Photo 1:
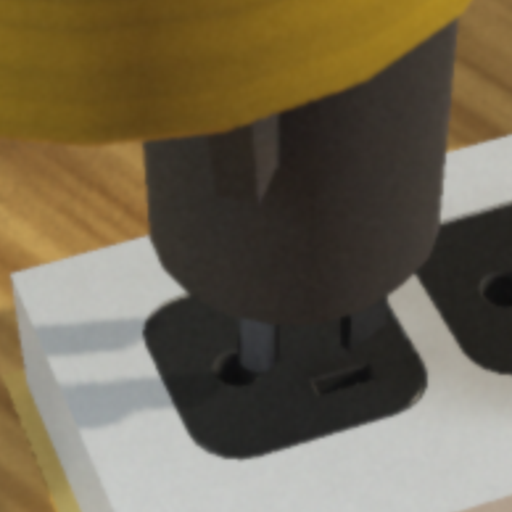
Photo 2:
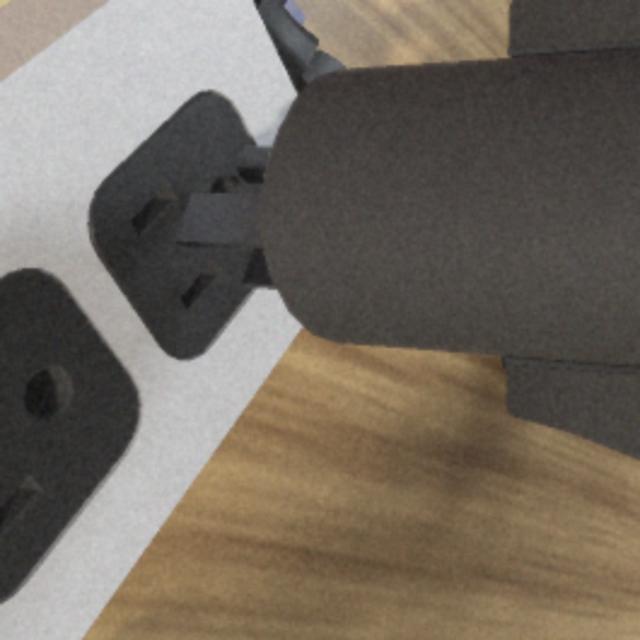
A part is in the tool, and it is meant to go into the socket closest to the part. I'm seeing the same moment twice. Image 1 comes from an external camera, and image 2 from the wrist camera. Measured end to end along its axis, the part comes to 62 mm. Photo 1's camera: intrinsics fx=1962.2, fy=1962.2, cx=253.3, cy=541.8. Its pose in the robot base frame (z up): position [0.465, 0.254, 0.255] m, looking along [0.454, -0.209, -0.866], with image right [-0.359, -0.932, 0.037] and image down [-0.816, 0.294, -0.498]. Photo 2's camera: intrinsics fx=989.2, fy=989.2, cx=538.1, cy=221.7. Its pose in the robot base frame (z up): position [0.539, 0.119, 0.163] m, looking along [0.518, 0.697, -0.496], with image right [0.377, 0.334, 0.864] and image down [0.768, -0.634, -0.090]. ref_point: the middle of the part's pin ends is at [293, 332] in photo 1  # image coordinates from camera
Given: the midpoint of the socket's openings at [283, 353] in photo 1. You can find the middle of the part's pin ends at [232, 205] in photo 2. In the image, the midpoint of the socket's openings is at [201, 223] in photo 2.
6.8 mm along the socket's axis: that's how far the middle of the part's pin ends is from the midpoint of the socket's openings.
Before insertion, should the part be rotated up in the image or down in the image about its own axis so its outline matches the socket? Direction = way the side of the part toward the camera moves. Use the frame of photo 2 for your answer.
Up
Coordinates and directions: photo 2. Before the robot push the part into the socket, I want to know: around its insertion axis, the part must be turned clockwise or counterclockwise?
Clockwise
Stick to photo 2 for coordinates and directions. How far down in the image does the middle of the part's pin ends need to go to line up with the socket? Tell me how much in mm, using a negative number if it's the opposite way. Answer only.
2.3
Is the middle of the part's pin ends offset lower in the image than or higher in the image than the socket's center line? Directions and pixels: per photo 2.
Higher
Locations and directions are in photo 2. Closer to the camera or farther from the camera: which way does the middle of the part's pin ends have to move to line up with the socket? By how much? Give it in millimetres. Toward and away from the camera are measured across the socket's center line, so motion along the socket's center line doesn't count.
1.9 mm farther
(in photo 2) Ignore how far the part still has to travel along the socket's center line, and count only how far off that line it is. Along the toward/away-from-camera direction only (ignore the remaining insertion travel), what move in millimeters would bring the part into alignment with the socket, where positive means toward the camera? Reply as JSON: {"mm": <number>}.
{"mm": -1.9}
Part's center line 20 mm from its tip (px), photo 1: [294, 206]
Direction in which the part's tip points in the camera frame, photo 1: [0.01, 0.60, 0.80]
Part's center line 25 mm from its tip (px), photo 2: [400, 206]
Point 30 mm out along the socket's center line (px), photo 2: [395, 226]
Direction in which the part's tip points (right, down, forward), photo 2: [-0.91, -0.01, 0.42]
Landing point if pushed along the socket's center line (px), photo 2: [191, 205]
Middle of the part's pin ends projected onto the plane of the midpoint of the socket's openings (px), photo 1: [293, 371]
